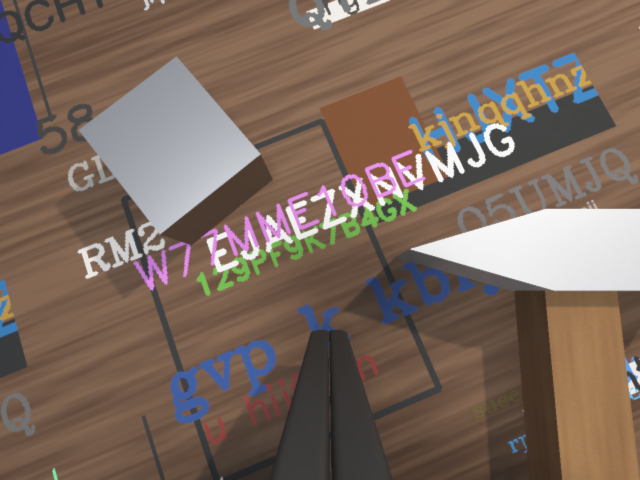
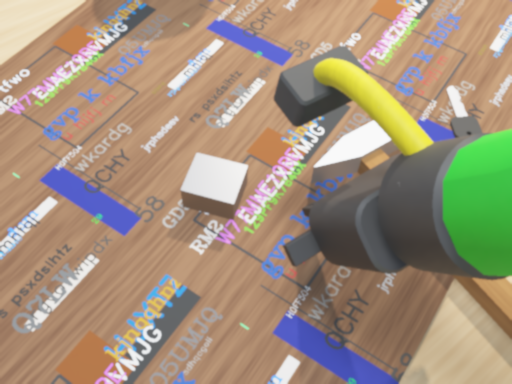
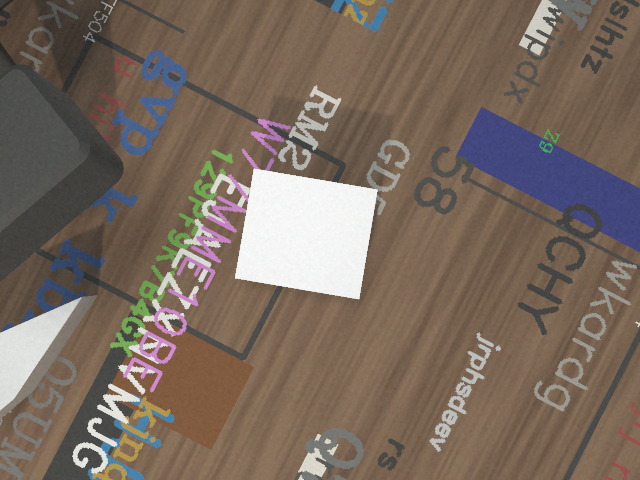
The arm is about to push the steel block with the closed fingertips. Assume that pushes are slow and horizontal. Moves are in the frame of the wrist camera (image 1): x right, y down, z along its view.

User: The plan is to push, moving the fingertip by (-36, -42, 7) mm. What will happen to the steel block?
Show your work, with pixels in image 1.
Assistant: The push goes from (328, 337) to (205, 184).
In image 1, it goes mostly up.
The center of mass is at (184, 157). Projected to the push's height, it's at (181, 154).
The push's line passes through the center of mass.
Pushing up, through the center of mass, slides it with almost no turn.
Answer: It slides along with almost no turn.

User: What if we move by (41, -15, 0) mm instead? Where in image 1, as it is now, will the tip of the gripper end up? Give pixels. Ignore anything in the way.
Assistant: (481, 281)
